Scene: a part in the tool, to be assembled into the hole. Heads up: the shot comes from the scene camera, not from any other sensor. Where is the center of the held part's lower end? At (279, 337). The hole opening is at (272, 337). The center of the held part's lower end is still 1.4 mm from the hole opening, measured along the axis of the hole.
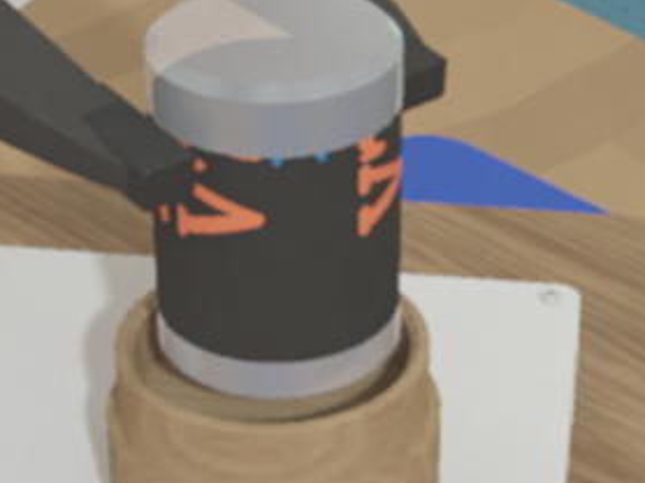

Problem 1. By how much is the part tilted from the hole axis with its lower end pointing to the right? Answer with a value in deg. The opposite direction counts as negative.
0

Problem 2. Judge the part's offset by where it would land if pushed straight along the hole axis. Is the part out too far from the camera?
No

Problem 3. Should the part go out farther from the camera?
Yes

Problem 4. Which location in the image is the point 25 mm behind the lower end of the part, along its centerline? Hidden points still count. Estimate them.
(276, 200)

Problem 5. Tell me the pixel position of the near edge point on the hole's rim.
(274, 419)

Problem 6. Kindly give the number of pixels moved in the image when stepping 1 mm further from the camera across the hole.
3.5

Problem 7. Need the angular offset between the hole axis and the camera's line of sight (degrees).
56

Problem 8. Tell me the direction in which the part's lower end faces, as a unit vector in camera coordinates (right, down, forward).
[-0.01, 0.86, 0.51]

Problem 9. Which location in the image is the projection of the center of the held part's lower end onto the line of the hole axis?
(272, 330)

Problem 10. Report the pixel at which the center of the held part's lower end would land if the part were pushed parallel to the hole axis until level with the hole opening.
(279, 345)
